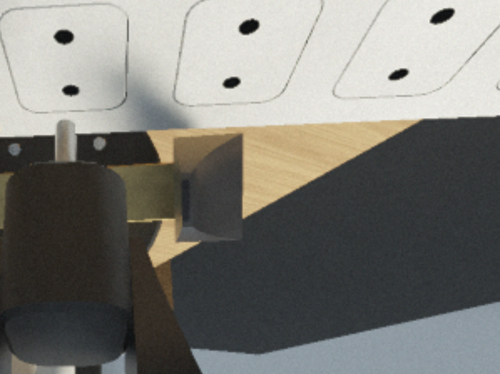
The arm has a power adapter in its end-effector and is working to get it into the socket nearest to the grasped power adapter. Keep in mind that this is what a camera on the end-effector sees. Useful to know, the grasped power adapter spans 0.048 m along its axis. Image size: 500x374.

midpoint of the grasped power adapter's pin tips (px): (66, 152)
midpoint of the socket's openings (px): (67, 65)
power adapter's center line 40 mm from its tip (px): (67, 308)
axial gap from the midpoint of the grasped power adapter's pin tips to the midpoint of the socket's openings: 24.9 mm
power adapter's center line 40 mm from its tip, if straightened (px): (66, 315)
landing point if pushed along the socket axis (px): (67, 65)
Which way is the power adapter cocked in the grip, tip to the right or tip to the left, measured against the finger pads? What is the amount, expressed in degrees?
0°
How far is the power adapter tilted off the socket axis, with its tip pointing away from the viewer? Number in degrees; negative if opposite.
8
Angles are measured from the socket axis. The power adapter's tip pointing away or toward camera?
away
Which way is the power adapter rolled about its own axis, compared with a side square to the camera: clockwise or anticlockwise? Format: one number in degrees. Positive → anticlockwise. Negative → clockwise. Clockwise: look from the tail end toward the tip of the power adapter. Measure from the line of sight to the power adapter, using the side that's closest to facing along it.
1
